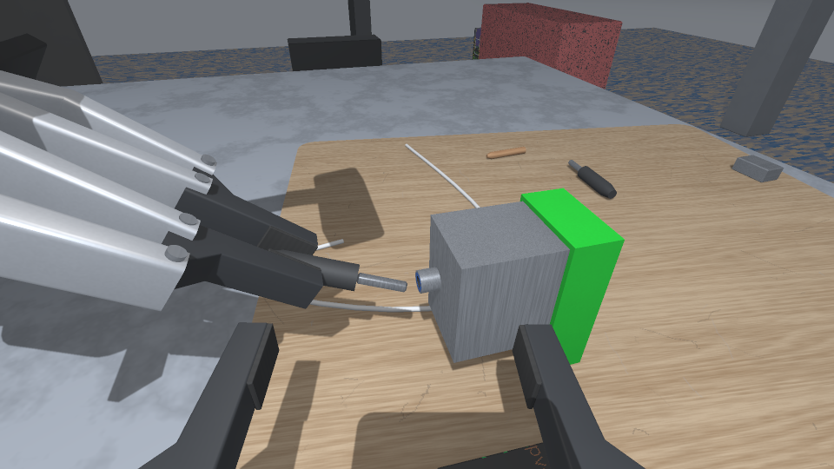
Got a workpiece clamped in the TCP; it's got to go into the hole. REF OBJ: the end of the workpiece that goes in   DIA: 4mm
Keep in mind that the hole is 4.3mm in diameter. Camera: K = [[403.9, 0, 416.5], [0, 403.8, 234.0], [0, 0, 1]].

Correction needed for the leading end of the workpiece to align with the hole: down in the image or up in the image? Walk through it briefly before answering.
Tip at (406, 287), hole at (418, 281)
Gap along the axis ≈ 4.5 mm
Pushed straight in, it lands at (418, 284)
Its miss has a component of 2.9 px down in the image
Scale that way ≈ 2.77 px/mm
Offset = 2.9 / 2.77 = 1.0 mm
Answer: up
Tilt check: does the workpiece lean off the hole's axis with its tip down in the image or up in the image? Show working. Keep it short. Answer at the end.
Tip at (406, 287)
30 mm back along its center line: (323, 271)
If it were straight, that would be at (322, 302)
The difference has a component of 30.7 px up in the image
At about 2.88 px/mm, that's 30.7 / 2.88 = 10.7 mm
Its rear end leans asin(10.7 / 30) = 21° that way, so its tip points down in the image
Answer: down
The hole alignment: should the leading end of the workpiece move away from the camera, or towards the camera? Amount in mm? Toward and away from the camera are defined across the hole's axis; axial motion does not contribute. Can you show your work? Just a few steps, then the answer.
Tip at (406, 287), hole at (418, 281)
Gap along the axis ≈ 4.5 mm
Pushed straight in, it lands at (418, 284)
Its miss has a component of 0.5 px away from the camera
Scale that way ≈ 0.56 px/mm
Offset = 0.5 / 0.56 = 0.9 mm
Answer: 0.9 mm towards
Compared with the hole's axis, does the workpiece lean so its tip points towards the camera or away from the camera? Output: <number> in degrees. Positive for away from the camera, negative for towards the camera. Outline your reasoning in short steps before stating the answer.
If it were straight, the workpiece would be seen about 80° from end-on
It's seen about 83° from end-on
Its rear end leans 83 - 80 = 3° away from the camera, so its tip points towards the camera
Answer: -3
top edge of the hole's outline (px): (417, 276)
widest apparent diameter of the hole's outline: 12 px
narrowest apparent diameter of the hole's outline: 2 px
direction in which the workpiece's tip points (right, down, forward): [0.97, 0.20, 0.12]
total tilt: 21°
